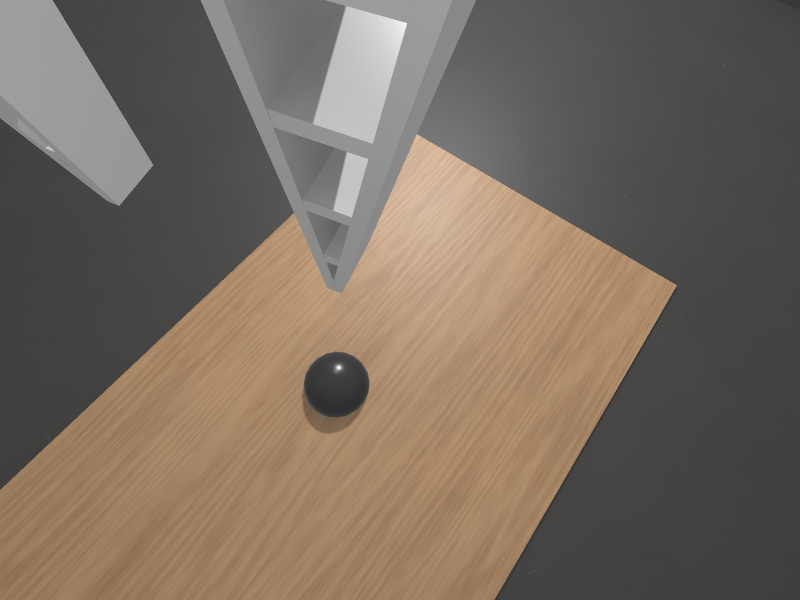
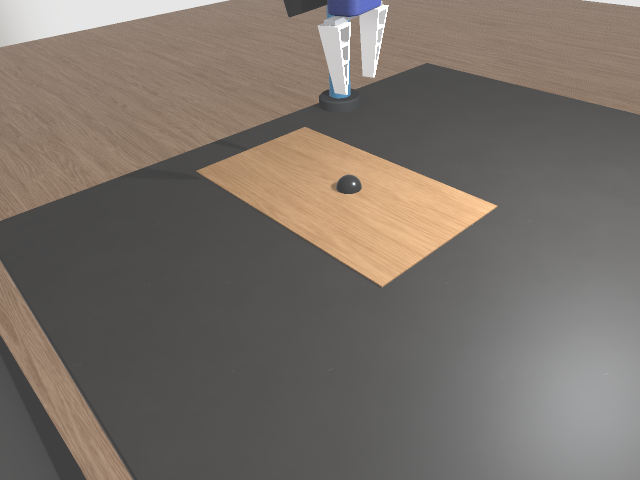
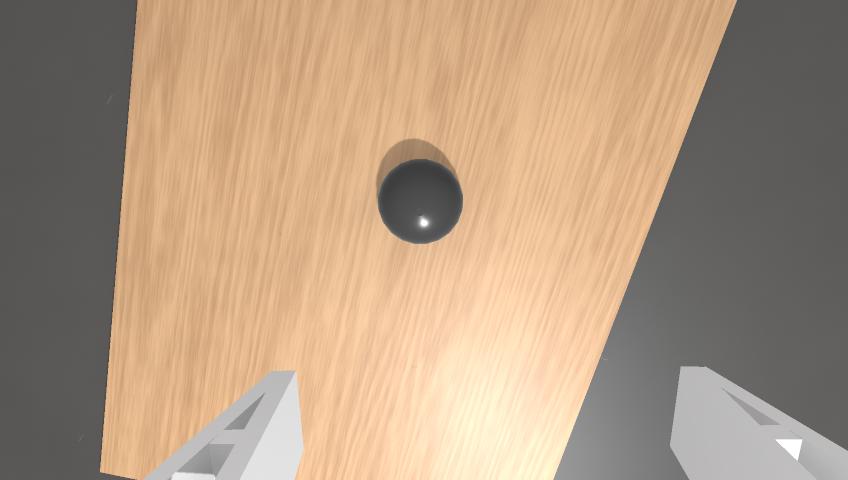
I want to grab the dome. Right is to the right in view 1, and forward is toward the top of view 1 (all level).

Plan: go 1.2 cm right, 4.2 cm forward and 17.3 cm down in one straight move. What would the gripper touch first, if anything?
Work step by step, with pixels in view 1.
Path of the gripper's tip: (234, 222) to (342, 315)
Height above the table: 16.0 cm to -1.3 cm
After 16.6 cm, a finger hits the table at (280, 301).
Answer: The table
